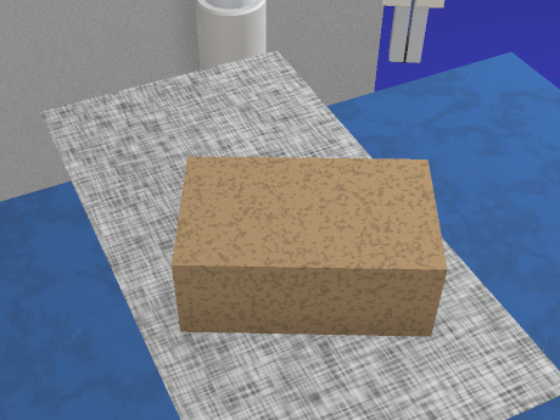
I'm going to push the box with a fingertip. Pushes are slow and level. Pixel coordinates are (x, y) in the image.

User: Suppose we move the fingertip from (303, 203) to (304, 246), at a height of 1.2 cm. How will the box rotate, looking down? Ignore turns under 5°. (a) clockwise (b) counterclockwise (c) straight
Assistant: c
